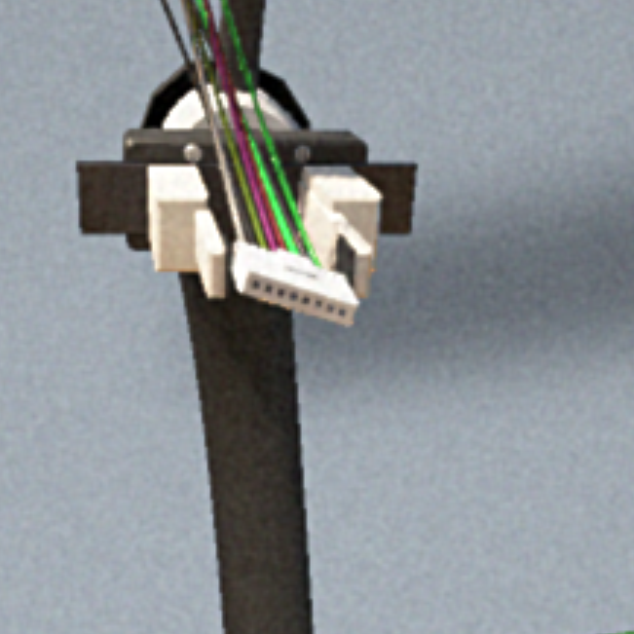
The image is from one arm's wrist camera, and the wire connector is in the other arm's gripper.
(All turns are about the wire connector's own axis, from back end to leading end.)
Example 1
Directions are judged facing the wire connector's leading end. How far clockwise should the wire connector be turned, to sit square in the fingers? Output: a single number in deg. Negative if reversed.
-17

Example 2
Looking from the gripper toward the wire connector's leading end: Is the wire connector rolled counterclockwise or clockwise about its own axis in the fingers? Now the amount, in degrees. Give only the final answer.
counterclockwise, 17°

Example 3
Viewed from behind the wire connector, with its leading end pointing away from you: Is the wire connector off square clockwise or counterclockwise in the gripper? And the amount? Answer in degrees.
counterclockwise, 17°

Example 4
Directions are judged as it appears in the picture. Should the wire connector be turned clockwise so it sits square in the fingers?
no
